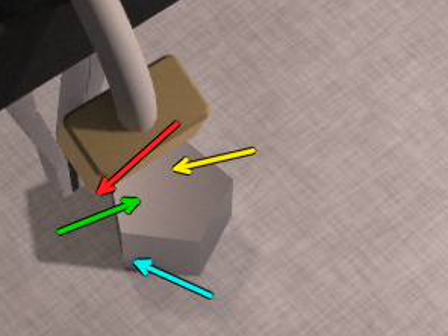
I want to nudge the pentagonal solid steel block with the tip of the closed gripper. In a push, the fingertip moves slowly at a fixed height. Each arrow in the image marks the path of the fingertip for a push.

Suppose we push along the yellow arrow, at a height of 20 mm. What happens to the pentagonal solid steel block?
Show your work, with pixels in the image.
The push goes from [253, 150] to [175, 168].
In the image, it goes mostly left.
The center of mass is at [168, 208].
The push's line passes above the center of mass.
Pushing left, above the center of mass, turns it counterclockwise.
Answer: It slides, and turns counterclockwise by about 20° (seen from above).
